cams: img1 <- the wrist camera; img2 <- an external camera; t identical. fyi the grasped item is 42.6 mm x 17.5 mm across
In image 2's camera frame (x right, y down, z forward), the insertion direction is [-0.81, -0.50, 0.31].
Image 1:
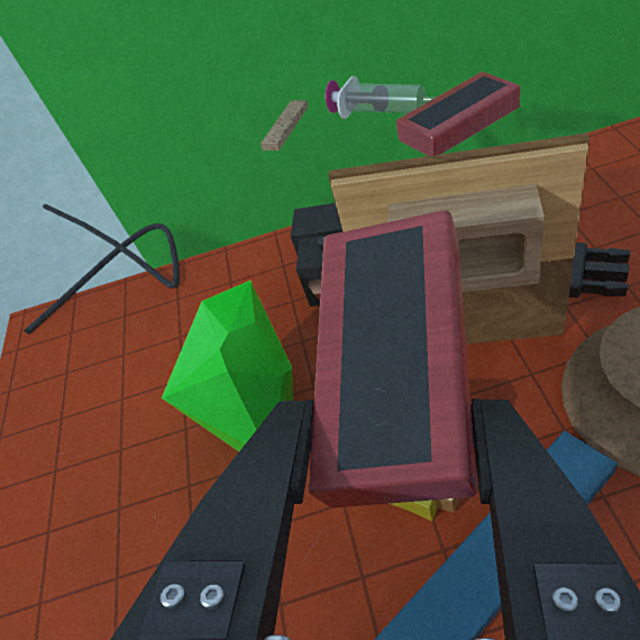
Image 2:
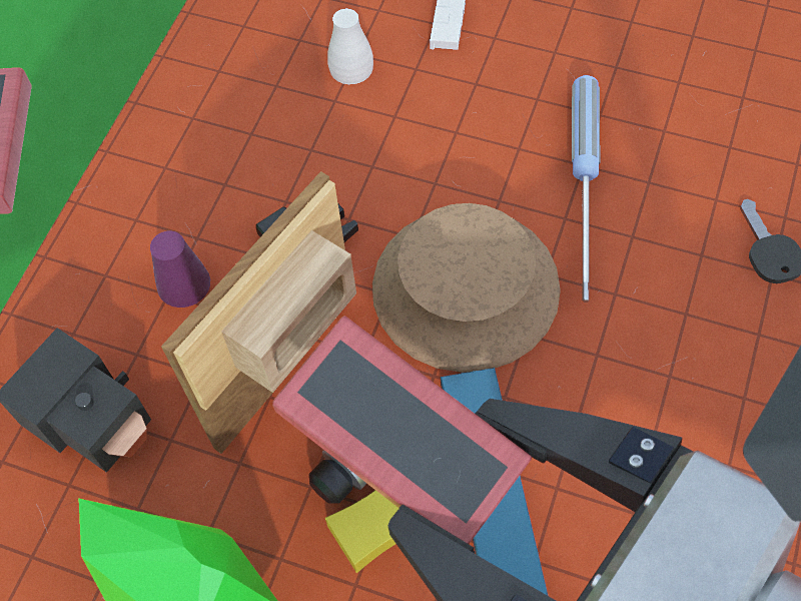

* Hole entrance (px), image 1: (466, 260)
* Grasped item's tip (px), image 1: (391, 239)
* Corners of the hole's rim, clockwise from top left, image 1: (406, 247), (525, 233), (523, 273), (413, 285)
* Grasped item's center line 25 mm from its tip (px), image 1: (391, 302)
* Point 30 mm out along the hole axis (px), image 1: (472, 315)
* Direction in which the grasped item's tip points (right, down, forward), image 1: [0.00, -0.90, 0.44]
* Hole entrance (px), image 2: (311, 324)
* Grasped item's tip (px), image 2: (309, 363)
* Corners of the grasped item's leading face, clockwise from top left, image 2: (343, 315), (344, 326), (275, 410), (272, 401)
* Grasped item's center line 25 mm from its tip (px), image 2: (362, 403)
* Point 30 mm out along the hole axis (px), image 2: (369, 361)
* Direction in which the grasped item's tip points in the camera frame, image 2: [-0.79, -0.59, 0.15]
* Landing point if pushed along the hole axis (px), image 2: (261, 331)
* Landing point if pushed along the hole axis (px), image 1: (391, 198)

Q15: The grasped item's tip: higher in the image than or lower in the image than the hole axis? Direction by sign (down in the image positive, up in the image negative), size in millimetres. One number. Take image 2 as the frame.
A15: 13.2

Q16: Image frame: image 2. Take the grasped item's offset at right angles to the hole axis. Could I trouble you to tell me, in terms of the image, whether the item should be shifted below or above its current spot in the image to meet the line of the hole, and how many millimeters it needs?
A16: Above, 13.2 mm

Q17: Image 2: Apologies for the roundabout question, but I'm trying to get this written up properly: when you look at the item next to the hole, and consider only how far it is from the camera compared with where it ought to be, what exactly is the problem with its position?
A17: It's too close to the camera

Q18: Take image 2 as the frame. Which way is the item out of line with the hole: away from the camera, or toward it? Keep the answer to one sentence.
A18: It is out of line toward the camera.

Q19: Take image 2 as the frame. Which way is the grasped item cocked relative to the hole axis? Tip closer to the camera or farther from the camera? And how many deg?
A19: 9.8 degrees closer

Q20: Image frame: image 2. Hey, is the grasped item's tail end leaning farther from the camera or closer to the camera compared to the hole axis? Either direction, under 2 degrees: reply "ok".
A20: Farther

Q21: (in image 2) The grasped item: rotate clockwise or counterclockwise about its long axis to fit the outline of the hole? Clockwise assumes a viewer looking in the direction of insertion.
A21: Clockwise

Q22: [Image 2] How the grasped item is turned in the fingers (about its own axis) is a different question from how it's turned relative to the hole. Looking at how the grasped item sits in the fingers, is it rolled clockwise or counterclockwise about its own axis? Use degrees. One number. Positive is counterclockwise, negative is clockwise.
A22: 14.2

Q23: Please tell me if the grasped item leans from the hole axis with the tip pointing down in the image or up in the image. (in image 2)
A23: Up

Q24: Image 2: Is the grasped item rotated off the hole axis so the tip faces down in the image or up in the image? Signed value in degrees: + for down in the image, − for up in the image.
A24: -4.2

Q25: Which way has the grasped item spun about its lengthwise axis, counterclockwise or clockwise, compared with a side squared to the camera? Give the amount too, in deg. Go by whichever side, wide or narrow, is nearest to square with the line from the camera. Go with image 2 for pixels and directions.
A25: 8.9 degrees clockwise
